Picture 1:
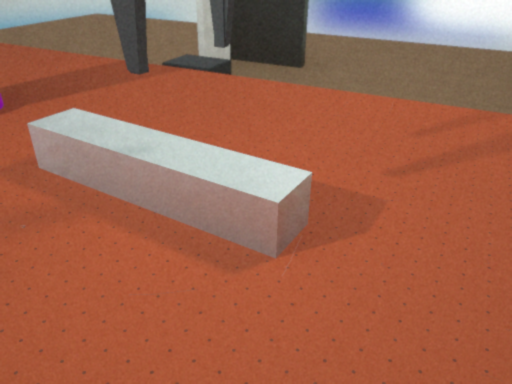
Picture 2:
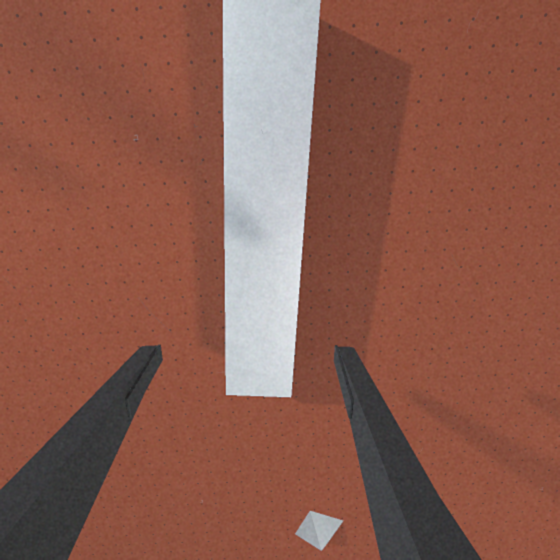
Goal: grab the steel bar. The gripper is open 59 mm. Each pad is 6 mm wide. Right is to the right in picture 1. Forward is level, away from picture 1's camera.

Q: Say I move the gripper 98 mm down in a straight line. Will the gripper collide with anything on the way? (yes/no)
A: yes
